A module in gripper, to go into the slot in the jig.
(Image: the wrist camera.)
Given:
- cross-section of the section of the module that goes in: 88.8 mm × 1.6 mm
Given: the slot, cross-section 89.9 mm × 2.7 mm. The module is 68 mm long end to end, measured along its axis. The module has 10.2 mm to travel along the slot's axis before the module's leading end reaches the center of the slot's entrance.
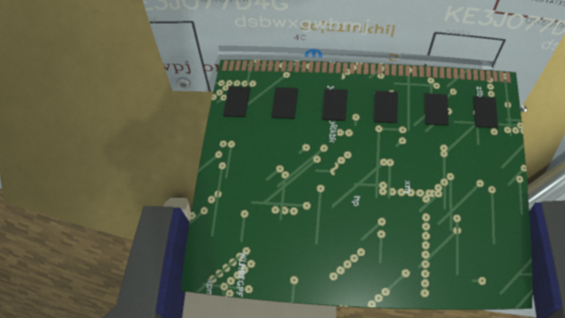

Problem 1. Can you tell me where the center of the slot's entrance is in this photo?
[358, 55]

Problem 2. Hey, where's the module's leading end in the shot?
[367, 63]

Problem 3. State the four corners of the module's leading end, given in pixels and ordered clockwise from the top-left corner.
[227, 59], [509, 71], [507, 73], [228, 62]

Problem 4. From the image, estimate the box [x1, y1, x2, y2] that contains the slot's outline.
[221, 47, 491, 67]

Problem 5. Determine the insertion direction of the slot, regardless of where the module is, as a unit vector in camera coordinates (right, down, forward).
[-0.01, -0.86, 0.51]

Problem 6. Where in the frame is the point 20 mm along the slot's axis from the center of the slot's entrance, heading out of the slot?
[359, 105]

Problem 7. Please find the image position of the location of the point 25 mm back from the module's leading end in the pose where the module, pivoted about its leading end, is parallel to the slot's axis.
[369, 135]

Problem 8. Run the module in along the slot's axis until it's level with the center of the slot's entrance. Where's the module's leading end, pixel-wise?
[367, 39]

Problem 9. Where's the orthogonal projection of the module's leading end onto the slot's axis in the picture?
[358, 79]

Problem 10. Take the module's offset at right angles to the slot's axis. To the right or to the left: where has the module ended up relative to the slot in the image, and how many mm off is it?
To the right, 2.7 mm

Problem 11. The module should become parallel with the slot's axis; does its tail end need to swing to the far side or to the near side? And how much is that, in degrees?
9 deg to the near side

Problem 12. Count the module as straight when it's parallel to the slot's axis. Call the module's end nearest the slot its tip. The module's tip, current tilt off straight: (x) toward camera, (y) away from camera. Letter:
x

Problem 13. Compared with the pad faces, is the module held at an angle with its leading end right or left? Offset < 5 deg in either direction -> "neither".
neither

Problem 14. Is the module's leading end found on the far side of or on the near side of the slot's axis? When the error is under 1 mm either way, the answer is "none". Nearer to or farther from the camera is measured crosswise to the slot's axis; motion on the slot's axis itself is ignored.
Near side

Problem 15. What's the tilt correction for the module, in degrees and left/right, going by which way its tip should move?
3° left

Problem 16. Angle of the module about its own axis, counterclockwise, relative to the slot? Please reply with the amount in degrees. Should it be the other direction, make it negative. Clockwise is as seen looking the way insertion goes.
+5

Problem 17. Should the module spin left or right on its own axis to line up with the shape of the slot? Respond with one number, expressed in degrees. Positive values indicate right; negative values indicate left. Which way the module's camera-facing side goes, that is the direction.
+5

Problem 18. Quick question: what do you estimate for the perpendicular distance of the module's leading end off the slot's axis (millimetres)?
7.6
